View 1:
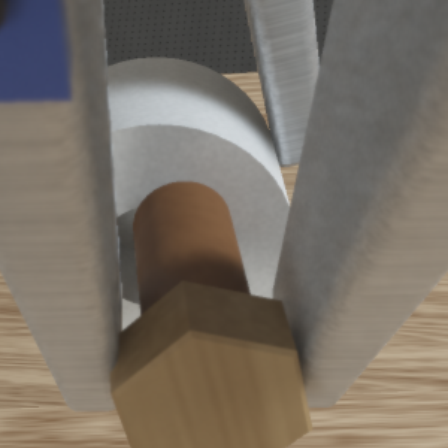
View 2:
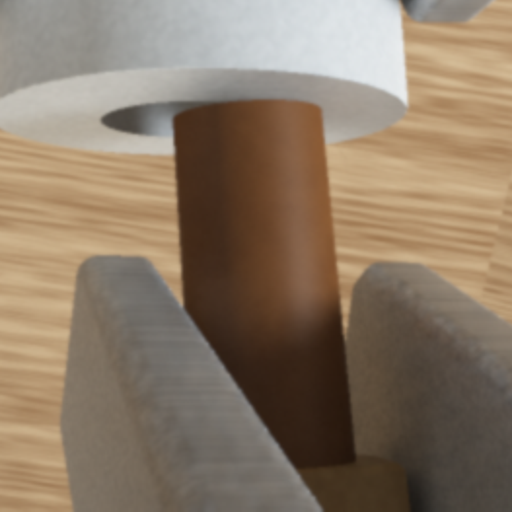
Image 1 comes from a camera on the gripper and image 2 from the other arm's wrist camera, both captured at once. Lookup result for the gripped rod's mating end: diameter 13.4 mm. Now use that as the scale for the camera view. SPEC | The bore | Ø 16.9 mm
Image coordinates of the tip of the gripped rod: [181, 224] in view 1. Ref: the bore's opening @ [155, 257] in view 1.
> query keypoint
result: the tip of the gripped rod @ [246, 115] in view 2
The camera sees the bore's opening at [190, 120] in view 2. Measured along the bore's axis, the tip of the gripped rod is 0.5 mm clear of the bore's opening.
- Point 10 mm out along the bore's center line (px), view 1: [157, 298]
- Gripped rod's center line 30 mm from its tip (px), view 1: [205, 363]
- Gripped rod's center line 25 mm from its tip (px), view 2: [270, 413]
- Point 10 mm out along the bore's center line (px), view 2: [192, 230]
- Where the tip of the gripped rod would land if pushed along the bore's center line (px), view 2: [246, 110]
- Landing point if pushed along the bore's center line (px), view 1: [181, 223]
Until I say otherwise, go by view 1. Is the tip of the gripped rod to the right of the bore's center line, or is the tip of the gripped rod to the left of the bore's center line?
Right
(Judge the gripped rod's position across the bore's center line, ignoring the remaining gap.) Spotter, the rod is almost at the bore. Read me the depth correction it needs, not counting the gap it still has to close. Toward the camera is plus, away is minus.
-5.3 mm
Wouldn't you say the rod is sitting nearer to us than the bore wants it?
Yes
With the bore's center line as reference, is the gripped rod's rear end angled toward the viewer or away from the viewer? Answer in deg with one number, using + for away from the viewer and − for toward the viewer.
0
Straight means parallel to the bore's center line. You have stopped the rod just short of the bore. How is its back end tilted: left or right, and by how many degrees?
Right, 3°
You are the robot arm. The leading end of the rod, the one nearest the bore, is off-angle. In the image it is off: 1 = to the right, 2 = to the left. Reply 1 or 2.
2
